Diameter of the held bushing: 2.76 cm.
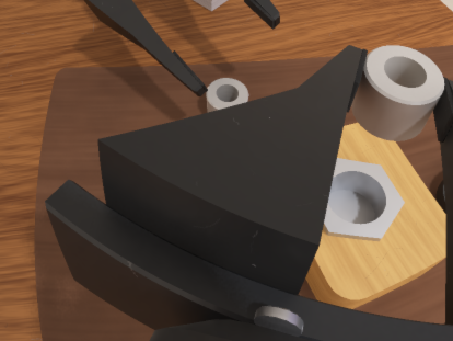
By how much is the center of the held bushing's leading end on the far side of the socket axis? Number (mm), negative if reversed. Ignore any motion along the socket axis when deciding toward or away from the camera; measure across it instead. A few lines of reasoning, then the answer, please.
Lower end at (389, 110), socket at (356, 196)
Gap along the axis ≈ 62.5 mm
Pushed straight in, it lands at (351, 189)
Its miss has a component of 3.8 px to the far side
Scale that way ≈ 1.75 px/mm
Offset = 3.8 / 1.75 = 2.2 mm
Answer: 2.2
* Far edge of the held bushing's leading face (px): (400, 87)
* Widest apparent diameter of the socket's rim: 61 px
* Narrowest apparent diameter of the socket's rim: 51 px
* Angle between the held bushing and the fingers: 72°
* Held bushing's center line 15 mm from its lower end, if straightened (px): (402, 81)
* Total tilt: 1°
